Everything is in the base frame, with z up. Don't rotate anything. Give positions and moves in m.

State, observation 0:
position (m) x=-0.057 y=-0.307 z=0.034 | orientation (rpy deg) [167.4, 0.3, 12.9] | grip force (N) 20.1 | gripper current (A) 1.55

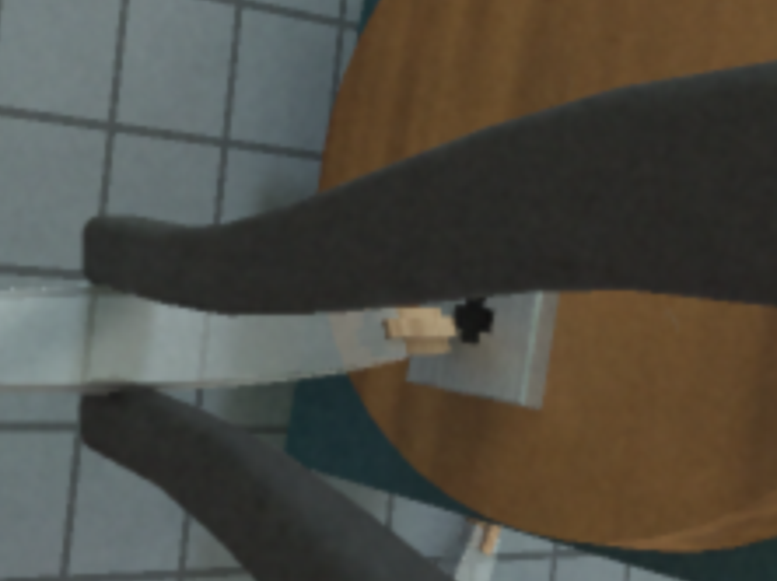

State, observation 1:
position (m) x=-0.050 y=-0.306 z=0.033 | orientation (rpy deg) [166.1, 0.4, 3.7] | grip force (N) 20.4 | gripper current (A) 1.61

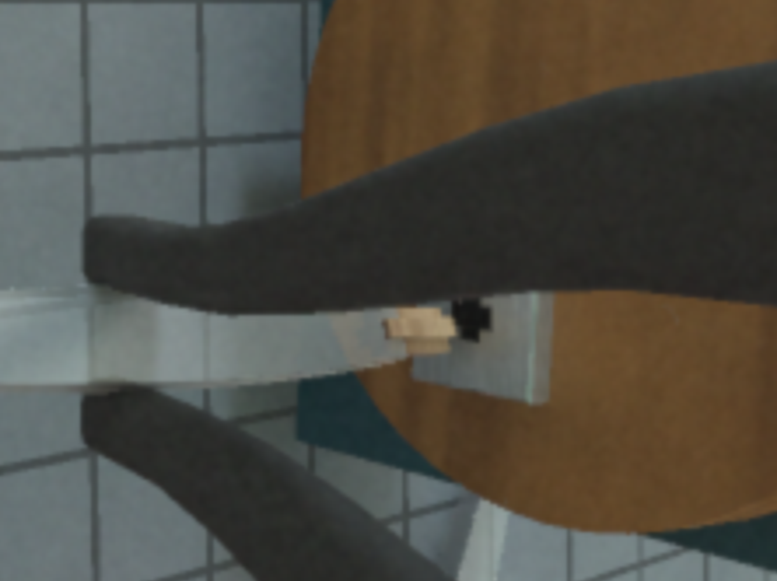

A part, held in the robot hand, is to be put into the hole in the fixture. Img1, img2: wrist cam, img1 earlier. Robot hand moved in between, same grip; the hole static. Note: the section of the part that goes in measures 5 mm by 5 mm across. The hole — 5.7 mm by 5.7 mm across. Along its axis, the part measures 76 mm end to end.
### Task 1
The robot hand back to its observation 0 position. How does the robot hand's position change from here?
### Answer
x=-0.007 y=-0.001 z=0.001
